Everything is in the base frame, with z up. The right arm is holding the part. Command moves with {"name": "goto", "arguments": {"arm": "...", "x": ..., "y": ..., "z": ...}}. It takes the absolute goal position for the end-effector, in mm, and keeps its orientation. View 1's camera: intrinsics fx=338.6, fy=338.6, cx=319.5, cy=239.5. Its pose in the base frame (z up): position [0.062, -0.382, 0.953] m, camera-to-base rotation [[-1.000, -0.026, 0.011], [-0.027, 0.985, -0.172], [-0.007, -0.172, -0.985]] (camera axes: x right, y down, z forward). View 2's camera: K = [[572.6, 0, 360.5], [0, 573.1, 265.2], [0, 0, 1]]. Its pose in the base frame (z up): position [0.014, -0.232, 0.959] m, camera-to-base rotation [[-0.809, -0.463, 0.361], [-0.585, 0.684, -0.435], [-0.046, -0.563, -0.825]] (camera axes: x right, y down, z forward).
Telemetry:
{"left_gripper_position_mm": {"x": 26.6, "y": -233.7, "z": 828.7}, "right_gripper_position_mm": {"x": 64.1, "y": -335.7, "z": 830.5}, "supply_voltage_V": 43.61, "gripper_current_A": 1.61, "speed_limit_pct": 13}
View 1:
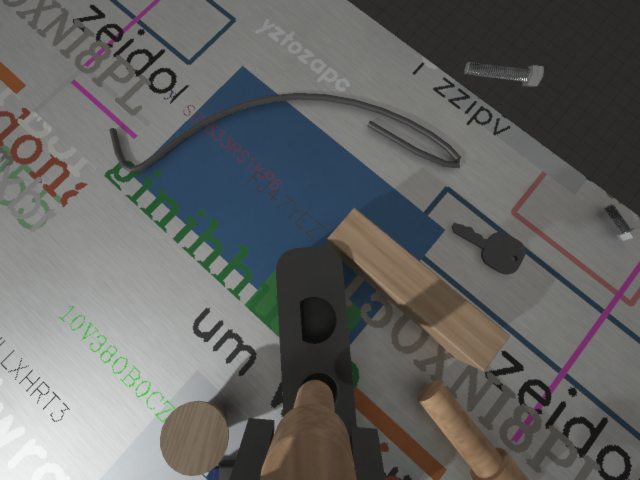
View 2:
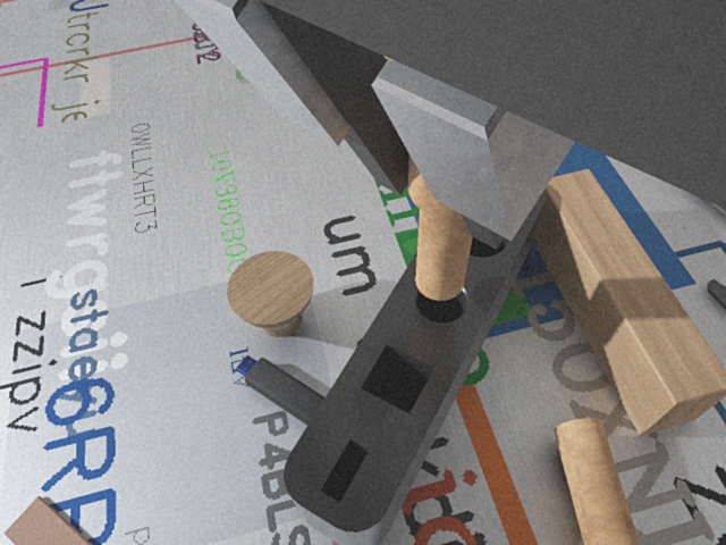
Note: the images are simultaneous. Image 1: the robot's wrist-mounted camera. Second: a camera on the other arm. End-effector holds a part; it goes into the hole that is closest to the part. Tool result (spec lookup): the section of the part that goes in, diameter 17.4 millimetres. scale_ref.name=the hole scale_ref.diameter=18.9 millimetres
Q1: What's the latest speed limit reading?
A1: 13%
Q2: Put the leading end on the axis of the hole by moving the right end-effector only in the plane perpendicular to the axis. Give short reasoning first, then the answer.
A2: Now at {"x": 64.1, "y": -335.7, "z": 830.5}
Move by {"x": -1.9, "y": 0.1, "z": 0.0}
x: 64.1 - 1.9 = 62.2
y: -335.7 + 0.1 = -335.6
z: 830.5 + 0.0 = 830.5
=> {"name": "goto", "arguments": {"arm": "right", "x": 62.2, "y": -335.6, "z": 830.5}}
